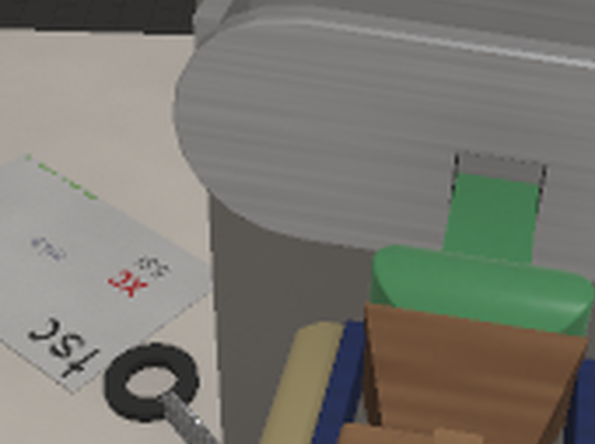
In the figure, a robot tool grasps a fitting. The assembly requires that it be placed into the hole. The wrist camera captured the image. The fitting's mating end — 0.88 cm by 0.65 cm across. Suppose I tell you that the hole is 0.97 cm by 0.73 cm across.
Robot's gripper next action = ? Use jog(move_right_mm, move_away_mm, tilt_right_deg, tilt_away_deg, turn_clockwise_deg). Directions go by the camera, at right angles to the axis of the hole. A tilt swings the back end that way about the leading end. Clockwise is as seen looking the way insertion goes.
jog(0.0, 0.0, 0, 0, 0)

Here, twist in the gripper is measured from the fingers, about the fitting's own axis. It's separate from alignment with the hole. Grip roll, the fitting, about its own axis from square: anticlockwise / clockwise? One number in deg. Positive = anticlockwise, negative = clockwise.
0

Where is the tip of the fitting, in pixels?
[495, 200]

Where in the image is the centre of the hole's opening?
[497, 185]

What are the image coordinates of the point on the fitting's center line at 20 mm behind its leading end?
[474, 332]

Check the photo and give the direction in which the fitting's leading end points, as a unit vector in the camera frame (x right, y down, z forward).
[0.12, -0.61, 0.78]

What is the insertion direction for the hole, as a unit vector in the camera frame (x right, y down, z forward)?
[0.12, -0.61, 0.78]

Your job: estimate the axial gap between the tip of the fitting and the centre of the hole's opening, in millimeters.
2.8 mm

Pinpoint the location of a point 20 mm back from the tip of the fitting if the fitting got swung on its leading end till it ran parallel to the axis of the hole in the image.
[474, 332]
